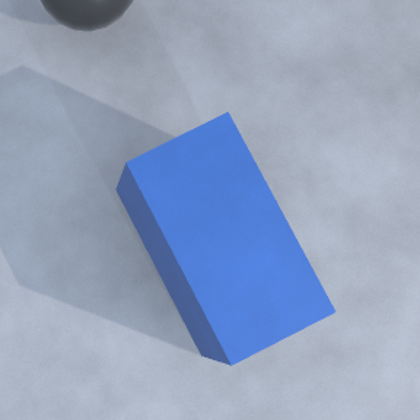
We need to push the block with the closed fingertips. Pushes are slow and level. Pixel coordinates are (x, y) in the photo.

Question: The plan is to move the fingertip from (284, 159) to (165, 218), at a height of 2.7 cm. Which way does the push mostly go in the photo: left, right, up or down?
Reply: left

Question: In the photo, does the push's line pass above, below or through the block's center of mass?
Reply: Above it

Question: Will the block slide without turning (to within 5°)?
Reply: No
